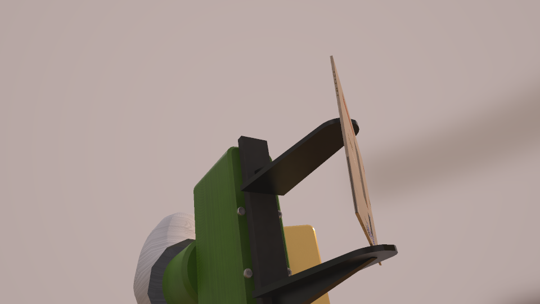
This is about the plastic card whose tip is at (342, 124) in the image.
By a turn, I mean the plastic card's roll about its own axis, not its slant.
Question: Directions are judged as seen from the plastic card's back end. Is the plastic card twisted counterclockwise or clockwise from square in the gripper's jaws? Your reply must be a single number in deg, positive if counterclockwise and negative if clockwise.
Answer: 6
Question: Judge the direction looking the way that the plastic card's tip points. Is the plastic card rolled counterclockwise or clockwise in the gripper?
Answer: Counterclockwise
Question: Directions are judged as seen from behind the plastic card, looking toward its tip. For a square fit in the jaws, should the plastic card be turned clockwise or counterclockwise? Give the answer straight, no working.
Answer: Clockwise
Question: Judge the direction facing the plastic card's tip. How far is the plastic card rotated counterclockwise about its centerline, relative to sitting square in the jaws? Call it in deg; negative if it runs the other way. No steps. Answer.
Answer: -6
